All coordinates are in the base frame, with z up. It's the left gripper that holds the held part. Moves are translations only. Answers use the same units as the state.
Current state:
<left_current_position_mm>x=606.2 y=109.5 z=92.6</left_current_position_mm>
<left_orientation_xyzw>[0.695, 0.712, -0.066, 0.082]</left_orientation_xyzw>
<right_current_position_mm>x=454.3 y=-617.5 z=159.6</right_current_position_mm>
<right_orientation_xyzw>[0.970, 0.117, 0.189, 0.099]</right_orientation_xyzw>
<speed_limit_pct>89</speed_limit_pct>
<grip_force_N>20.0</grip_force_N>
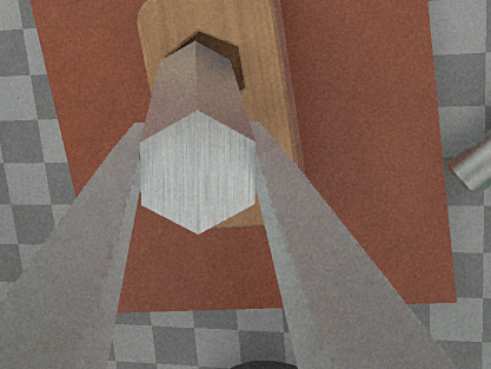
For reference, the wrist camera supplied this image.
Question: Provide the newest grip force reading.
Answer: 20.0 N

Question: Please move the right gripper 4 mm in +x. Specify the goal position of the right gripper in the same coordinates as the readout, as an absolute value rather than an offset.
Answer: x=458.3 y=-617.5 z=159.6
